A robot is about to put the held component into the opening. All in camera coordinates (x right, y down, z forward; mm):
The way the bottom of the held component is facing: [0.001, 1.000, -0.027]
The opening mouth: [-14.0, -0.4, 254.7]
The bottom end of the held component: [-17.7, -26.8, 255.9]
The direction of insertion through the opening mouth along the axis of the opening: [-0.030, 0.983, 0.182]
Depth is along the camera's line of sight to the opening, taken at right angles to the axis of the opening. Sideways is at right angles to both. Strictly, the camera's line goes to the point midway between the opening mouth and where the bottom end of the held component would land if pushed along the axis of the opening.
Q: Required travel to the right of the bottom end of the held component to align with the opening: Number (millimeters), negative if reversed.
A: 4.2
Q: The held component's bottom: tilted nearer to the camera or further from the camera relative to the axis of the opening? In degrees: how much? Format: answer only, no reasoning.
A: 12° nearer
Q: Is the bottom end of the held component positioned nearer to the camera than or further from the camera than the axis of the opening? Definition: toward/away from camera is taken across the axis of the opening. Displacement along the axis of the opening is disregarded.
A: Further
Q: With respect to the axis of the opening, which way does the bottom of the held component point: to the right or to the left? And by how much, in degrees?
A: 1° right
